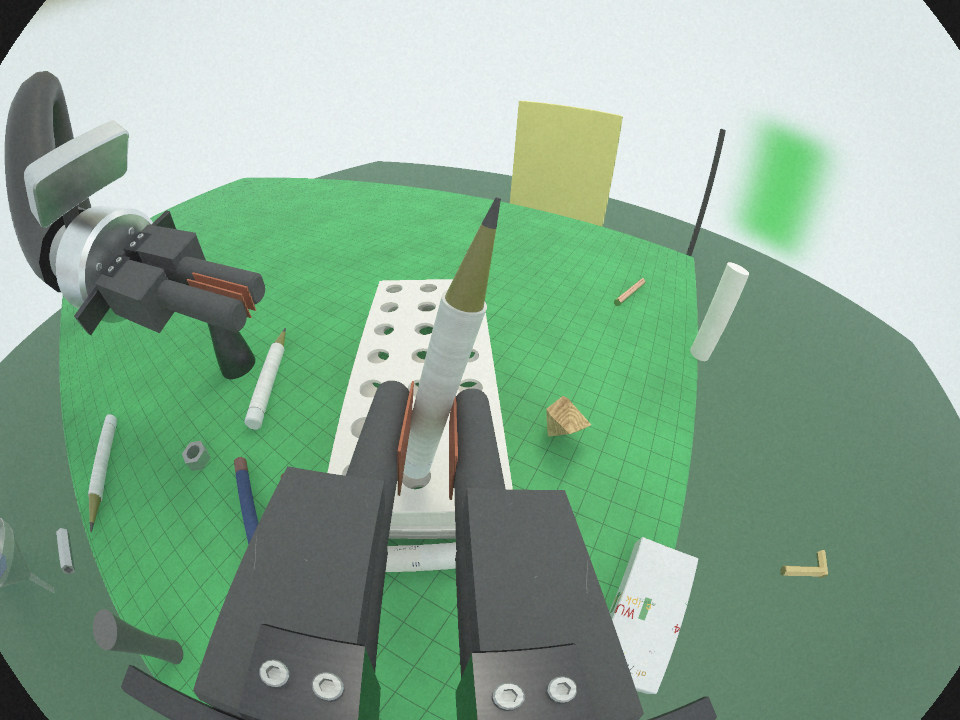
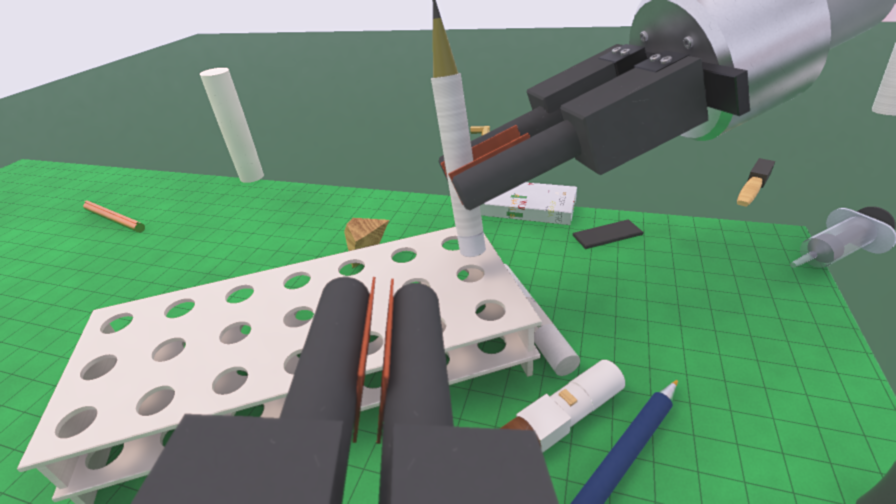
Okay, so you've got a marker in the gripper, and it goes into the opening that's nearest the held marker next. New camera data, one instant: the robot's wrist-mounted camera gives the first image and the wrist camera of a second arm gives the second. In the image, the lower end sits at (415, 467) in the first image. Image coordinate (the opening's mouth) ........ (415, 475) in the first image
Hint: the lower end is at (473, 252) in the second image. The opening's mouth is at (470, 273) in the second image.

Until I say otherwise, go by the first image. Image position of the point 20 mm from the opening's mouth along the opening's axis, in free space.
(411, 453)

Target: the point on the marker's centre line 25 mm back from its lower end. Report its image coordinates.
(424, 435)

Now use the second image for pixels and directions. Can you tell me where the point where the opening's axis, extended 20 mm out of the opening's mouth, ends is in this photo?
(468, 243)

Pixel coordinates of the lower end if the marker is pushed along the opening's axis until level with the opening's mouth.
(474, 271)

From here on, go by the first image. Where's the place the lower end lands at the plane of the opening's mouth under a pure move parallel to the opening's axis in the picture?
(417, 480)

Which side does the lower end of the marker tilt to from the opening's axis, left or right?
Left

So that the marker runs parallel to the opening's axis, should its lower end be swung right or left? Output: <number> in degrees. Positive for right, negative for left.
14

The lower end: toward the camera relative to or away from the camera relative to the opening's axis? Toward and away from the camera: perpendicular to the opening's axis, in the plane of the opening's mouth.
Toward

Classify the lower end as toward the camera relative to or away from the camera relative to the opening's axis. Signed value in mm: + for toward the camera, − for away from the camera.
3
